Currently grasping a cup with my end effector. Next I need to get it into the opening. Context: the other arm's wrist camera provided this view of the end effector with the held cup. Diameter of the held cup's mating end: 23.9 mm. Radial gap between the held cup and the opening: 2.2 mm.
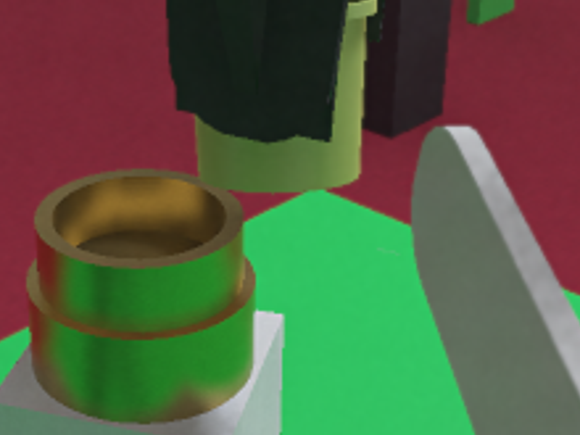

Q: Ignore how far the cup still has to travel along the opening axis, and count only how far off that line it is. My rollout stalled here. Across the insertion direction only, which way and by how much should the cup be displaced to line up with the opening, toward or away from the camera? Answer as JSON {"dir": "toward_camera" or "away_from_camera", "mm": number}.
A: {"dir": "away_from_camera", "mm": 6.5}

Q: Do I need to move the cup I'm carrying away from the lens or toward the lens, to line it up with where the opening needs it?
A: I need to move it away from the lens.

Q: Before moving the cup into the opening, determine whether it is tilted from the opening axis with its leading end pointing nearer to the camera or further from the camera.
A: Nearer

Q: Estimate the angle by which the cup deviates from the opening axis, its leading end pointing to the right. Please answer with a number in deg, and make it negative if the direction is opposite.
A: 2
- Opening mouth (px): [138, 215]
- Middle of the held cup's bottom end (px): [278, 174]
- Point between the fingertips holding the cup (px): [280, 74]
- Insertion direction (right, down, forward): [0.06, 0.89, 0.44]
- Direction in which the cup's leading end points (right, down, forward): [0.06, 0.97, 0.22]
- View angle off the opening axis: 62 degrees
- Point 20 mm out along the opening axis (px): [135, 102]
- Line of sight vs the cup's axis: 77 degrees

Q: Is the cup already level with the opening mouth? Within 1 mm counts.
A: No
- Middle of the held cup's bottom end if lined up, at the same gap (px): [136, 156]
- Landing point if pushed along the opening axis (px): [276, 235]
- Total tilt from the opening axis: 14 degrees
